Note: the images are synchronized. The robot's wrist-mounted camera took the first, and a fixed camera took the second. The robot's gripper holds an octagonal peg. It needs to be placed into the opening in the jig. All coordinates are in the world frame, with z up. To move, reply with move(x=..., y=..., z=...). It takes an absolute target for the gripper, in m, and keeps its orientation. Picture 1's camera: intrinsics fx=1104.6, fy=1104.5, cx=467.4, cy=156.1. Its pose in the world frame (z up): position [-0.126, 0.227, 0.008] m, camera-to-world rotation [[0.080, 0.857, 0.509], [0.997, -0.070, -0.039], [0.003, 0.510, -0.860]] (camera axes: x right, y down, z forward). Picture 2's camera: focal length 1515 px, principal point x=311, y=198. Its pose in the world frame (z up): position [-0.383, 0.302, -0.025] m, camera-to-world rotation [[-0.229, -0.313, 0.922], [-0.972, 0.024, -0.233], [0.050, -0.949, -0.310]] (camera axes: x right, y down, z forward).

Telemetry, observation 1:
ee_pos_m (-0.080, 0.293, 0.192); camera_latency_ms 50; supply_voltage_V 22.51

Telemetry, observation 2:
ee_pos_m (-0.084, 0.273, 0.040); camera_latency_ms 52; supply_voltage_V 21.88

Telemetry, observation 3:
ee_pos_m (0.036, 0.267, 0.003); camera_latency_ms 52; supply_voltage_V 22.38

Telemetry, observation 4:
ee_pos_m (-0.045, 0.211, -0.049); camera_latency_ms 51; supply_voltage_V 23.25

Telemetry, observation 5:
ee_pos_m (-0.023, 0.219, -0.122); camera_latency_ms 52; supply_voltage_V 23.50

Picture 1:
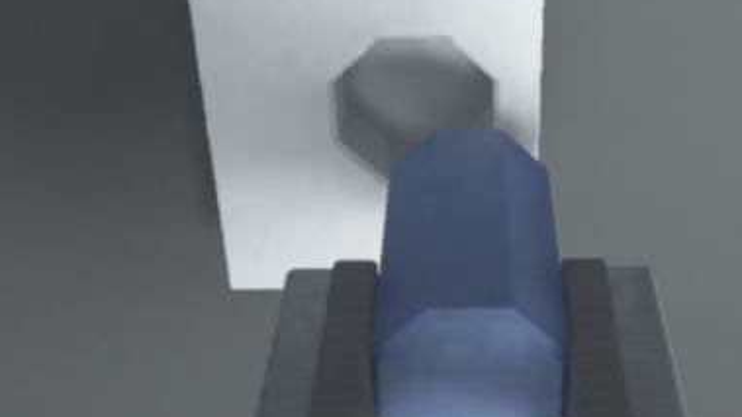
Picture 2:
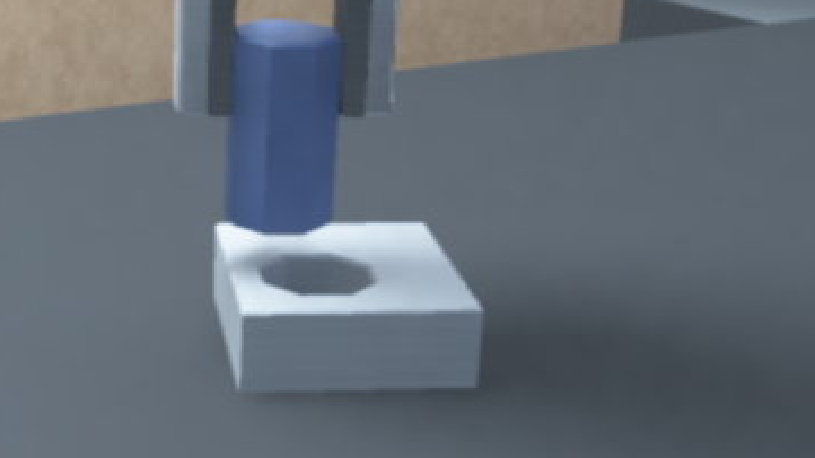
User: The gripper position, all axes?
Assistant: (-0.023, 0.219, -0.122)
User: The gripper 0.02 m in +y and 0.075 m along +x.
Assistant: move(x=0.052, y=0.239, z=-0.122)
